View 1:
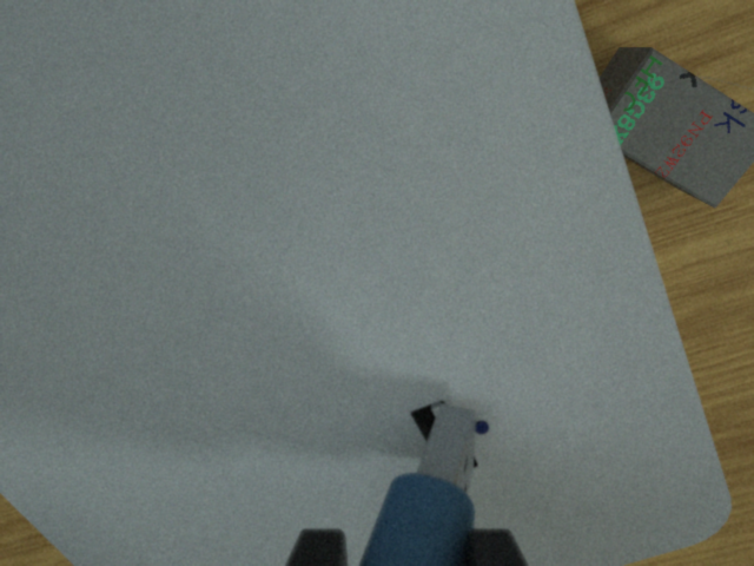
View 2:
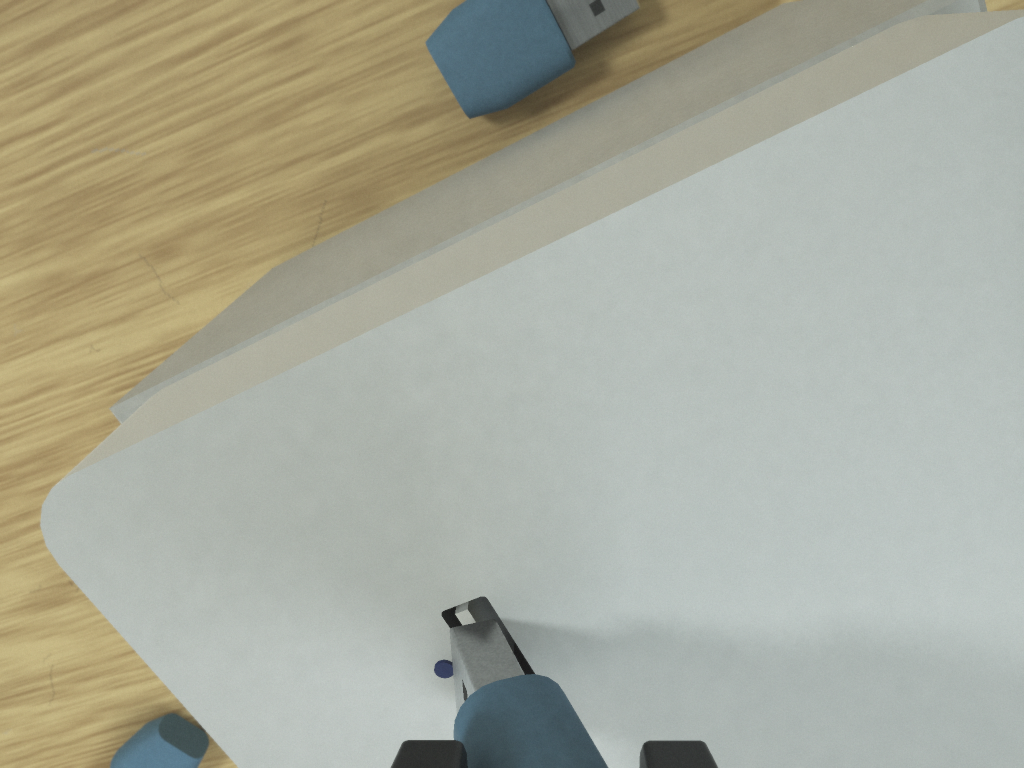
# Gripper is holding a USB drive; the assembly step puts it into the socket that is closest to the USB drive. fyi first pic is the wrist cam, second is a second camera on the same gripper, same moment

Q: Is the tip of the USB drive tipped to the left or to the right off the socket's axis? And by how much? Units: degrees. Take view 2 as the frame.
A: 17 deg left

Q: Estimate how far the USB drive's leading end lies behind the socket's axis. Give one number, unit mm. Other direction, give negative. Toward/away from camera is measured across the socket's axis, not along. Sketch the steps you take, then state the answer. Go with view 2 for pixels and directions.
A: View 2: tip at [476, 678], socket at [492, 650]
View 1: tip at [457, 437], socket at [445, 439]
Let g be the gap along the axis, d the offset away from view 2's camera, and s the offset to the right in view 2
s ≈ -1.2 mm
In view 2 it looks 2.6 mm out along the axis: 0.69 g + 0.73 d + 0.01 s = 2.6
In view 1 it looks -0.1 mm out along the axis: 0.65 g - 0.74 d - 0.17 s = -0.1
Solving: g = 1.7 mm, d = 1.9 mm
Answer: +1.9

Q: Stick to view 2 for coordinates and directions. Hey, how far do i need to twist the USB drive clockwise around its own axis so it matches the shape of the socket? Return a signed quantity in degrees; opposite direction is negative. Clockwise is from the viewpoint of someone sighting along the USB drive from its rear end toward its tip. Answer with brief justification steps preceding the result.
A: Across its tip, its midline runs from [453, 683] to [499, 672]
Matched to the socket, that would run from [456, 691] to [496, 664]
So it's rolled about 25° clockwise
Answer: -25

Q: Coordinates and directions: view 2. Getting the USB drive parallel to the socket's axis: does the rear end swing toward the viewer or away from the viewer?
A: away

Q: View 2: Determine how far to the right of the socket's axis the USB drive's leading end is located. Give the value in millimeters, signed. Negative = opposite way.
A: -1.2

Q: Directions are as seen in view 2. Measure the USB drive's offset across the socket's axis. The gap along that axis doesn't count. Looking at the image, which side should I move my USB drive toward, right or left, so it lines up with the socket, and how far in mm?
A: Right, 1.2 mm
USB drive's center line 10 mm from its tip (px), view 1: [438, 503]
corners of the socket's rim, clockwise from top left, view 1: [409, 412], [443, 399], [479, 465], [446, 477]
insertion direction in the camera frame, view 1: [0.03, -0.41, 0.91]
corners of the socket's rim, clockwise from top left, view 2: [439, 612], [485, 594], [543, 686], [499, 701]
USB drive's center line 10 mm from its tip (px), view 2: [505, 747]
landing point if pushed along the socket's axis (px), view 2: [478, 664]
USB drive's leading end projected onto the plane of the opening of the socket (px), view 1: [456, 428]

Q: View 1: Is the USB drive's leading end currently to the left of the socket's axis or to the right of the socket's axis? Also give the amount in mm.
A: 1.7 mm right

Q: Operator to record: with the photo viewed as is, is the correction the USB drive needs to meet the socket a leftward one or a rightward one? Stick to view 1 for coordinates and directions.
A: Leftward

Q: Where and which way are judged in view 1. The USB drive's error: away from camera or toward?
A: Toward the camera.
